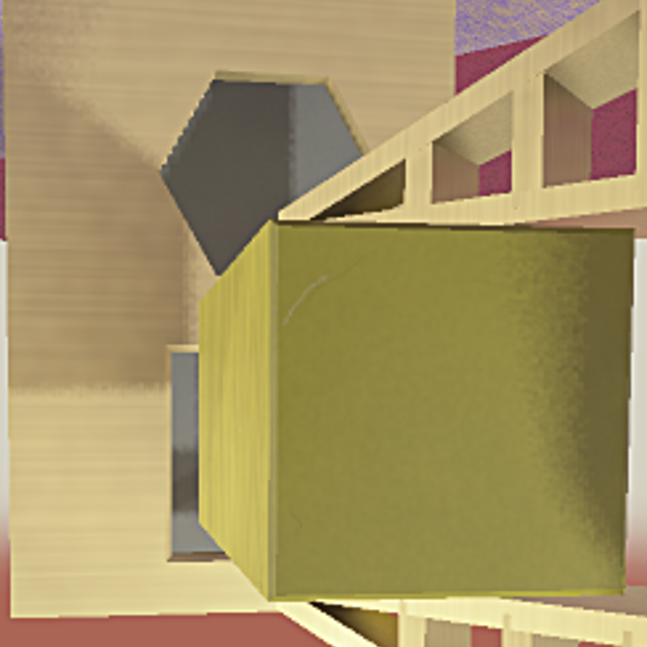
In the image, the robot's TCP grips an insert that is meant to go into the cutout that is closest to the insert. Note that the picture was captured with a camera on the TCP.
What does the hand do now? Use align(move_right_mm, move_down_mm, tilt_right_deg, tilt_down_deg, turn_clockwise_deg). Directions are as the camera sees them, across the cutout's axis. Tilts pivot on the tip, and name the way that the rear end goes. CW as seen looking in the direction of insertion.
align(1.0, 7.1, 2, 0, 0)
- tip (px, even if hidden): (304, 413)
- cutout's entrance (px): (272, 453)
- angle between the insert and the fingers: 48°
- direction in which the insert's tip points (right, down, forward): [-0.13, -0.07, 0.99]

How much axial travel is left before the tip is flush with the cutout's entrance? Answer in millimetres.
Can't tell exactly when looking along the axis: roughly 14 to 33 mm. A side view would help.
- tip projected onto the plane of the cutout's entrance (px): (267, 412)
